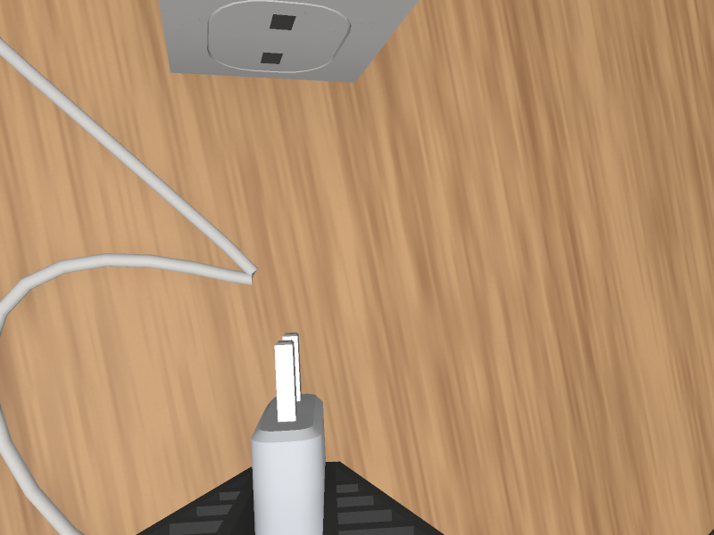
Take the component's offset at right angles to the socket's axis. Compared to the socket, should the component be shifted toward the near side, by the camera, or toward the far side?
Toward the far side, 1.2 mm.

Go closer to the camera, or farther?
Farther.

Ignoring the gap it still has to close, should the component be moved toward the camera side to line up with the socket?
No

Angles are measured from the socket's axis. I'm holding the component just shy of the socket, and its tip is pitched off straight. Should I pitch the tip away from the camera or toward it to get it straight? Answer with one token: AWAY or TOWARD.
TOWARD

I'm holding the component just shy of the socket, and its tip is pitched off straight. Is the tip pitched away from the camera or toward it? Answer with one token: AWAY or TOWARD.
AWAY

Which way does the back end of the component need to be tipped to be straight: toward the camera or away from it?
The back end needs to be tipped away from the camera.
